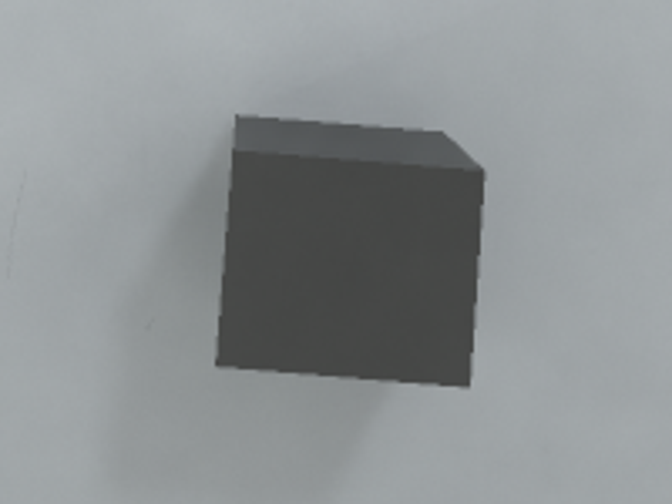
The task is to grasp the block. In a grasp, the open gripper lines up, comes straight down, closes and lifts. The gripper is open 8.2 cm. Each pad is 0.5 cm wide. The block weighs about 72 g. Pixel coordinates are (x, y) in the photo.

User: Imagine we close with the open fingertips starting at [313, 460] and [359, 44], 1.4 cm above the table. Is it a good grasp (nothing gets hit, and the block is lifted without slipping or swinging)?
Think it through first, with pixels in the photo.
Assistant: Way in: clear.
The fingers overlap it by 3.5 cm from their tips.
Width at the pads: 3.6 cm
Once gripped, the pads press on it head-on.
Weight: about 72 g
Center of mass: [341, 237], 0.1 cm horizontally from the middle of where it's gripped
The pads can hold that.
Answer: Yes
